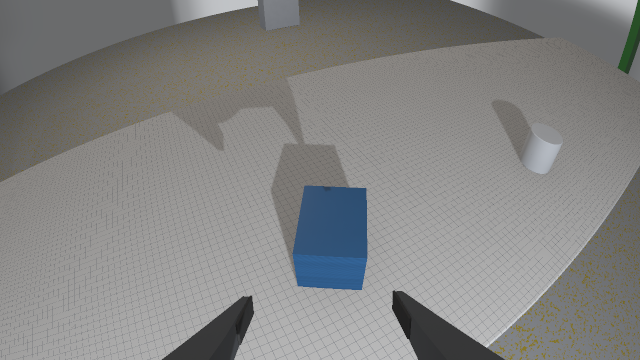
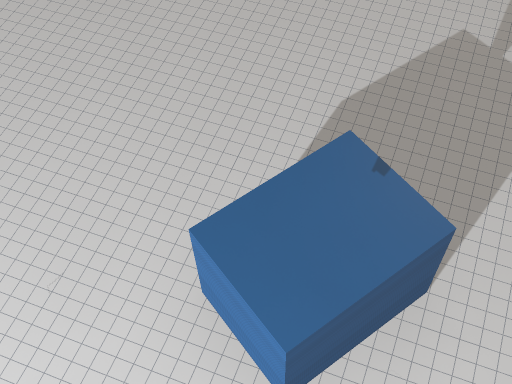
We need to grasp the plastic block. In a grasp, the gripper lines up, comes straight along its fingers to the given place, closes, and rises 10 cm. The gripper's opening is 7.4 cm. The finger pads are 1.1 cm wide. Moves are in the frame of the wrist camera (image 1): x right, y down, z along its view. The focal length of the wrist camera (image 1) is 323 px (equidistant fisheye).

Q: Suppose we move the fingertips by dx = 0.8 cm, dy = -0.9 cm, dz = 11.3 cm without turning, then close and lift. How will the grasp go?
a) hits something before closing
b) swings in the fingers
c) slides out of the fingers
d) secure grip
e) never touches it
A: d

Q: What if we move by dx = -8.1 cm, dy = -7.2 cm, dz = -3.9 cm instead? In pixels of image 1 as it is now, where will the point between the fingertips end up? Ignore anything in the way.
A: (132, 164)

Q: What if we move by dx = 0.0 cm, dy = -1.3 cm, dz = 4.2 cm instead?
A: (322, 262)
